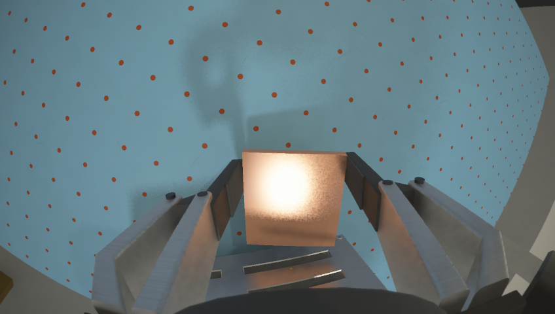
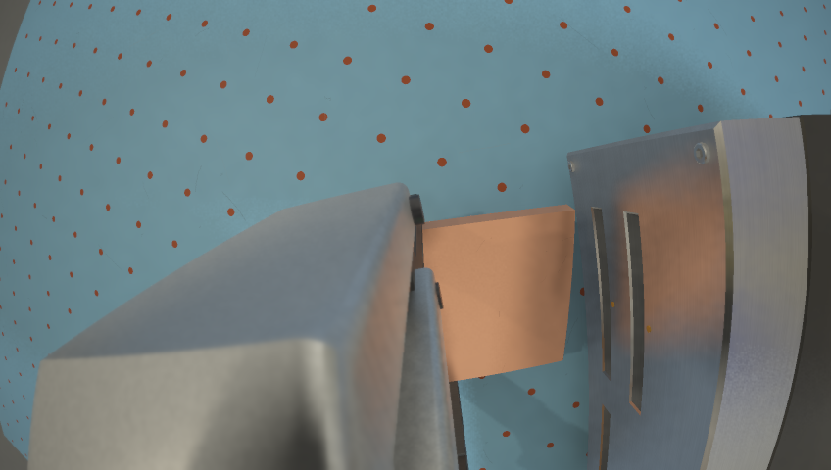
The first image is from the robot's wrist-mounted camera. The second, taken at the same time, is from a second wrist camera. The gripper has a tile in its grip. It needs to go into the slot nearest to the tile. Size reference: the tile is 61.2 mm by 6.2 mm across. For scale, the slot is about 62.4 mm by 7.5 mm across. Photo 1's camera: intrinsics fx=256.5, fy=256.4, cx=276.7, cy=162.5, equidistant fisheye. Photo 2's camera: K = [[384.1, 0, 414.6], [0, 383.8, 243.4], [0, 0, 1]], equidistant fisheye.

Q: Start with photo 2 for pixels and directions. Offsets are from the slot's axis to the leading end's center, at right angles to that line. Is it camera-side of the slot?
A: No.
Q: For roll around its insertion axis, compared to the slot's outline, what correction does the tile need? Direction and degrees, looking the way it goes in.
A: Counterclockwise 15°
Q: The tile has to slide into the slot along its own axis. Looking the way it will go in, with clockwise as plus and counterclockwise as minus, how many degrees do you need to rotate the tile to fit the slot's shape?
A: -15°
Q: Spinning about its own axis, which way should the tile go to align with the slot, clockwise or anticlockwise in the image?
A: It should go anticlockwise.
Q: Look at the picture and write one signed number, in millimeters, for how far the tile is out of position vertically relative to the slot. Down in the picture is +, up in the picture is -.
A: -6.0 mm
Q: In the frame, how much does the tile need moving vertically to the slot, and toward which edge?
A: 6.0 mm, toward the bottom edge
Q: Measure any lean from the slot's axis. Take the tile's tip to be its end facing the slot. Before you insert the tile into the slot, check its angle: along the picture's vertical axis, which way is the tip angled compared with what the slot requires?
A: Down
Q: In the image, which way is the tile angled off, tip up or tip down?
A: Tip down
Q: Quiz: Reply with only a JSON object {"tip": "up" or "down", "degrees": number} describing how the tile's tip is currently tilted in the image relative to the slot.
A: {"tip": "down", "degrees": 2}
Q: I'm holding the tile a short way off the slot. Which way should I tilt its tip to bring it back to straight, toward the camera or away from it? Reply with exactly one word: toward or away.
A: toward
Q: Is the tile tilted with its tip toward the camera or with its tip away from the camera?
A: It's tilted 5° with its tip away from the camera.
